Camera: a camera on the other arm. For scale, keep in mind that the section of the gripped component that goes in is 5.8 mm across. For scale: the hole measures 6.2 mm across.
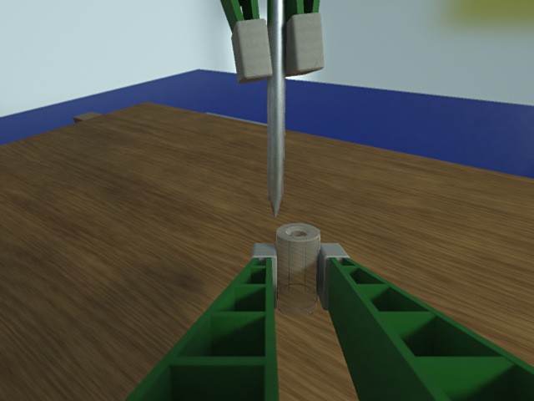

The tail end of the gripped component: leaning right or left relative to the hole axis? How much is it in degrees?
Right, 1°
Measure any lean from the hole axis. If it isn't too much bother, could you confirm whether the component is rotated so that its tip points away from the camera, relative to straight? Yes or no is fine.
Yes
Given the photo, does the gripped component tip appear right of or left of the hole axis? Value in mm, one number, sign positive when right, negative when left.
-8
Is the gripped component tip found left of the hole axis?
Yes
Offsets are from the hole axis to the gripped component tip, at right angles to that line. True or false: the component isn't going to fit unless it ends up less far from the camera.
True
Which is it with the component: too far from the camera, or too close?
Too far from the camera, 5 mm.
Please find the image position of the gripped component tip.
(275, 216)
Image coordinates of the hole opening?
(298, 231)
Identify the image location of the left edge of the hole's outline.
(289, 230)
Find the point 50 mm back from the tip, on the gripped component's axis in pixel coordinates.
(276, 68)
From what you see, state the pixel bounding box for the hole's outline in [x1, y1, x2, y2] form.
[289, 227, 306, 234]
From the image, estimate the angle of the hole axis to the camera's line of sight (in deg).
66°
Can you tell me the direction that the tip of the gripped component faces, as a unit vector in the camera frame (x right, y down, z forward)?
[0.00, 0.94, 0.35]
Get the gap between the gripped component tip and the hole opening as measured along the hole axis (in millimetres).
3 mm
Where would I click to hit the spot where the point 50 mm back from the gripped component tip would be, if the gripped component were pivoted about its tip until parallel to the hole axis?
(274, 68)
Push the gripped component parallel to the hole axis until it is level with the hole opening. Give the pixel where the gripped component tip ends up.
(275, 225)
